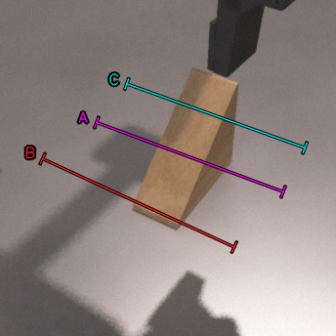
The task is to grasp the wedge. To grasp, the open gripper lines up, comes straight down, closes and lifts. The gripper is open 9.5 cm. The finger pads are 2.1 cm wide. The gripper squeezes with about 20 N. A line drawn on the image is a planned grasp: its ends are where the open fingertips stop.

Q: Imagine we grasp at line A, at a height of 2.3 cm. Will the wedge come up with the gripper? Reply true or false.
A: true
